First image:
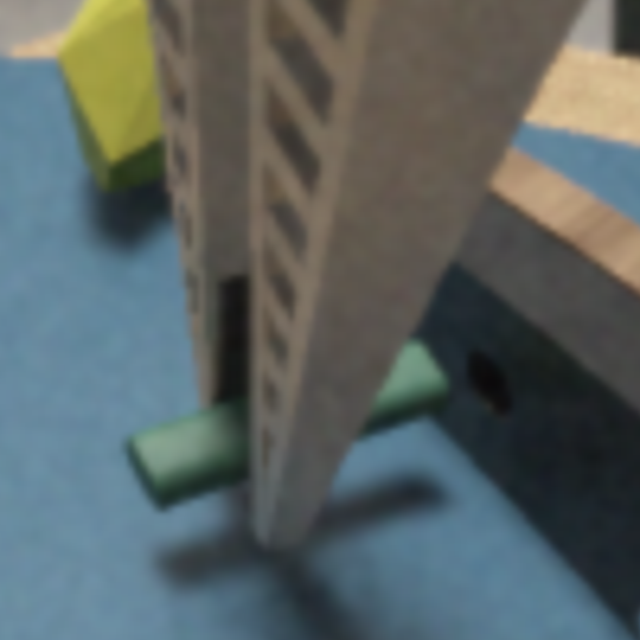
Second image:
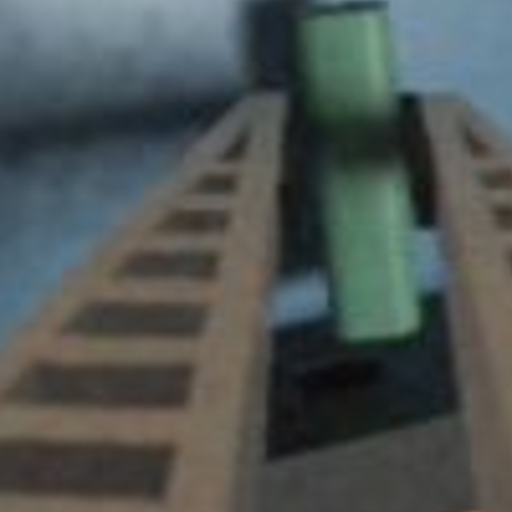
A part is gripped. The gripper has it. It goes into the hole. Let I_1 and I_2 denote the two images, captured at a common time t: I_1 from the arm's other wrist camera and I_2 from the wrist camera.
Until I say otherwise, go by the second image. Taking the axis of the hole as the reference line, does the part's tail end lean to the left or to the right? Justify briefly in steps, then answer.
Tip at (375, 326)
30 mm back along its center line: (349, 96)
If it were straight, that would be at (376, 95)
The difference has a component of 27.0 px to the left
At about 8.83 px/mm, that's 27.0 / 8.83 = 3.1 mm
Its tail end leans asin(3.1 / 30) = 6° that way, so its tip points to the right
So: Left
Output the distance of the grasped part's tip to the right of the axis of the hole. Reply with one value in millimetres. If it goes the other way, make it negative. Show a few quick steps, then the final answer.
Tip at (375, 326), hole at (336, 375)
Gap along the axis ≈ 5.7 mm
Pushed straight in, it lands at (375, 364)
Its miss has a component of 39.0 px to the right
Scale that way ≈ 8.03 px/mm
Offset = 39.0 / 8.03 = 4.9 mm
So: 4.9
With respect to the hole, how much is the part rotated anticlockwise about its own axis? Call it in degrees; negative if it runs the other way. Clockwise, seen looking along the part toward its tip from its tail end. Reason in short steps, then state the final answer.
Across its tip, its midline runs from (332, 330) to (419, 321)
Matched to the hole, that would run from (335, 338) to (414, 313)
So it's rolled about 23° clockwise
So: -23
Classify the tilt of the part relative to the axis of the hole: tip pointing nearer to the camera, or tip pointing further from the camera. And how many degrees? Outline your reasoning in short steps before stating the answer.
If it were straight, the part would be seen about 60° from end-on
It's seen about 60° from end-on
Its tail end leans 60 - 60 = 0°
So: 0°
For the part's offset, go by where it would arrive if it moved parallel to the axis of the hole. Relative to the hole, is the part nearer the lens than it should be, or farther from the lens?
Farther
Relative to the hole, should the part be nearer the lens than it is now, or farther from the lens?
Nearer
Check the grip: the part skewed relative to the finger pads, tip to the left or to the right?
Right
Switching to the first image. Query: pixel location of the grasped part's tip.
(429, 375)
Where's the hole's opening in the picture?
(488, 383)
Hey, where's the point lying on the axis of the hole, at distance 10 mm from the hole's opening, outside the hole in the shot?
(417, 398)
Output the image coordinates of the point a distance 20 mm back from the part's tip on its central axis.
(291, 421)
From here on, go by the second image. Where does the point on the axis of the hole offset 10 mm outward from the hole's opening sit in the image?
(335, 305)
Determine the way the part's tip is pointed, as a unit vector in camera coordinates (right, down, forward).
[0.12, 0.94, 0.31]
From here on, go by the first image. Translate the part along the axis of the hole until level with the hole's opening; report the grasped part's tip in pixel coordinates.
(468, 367)
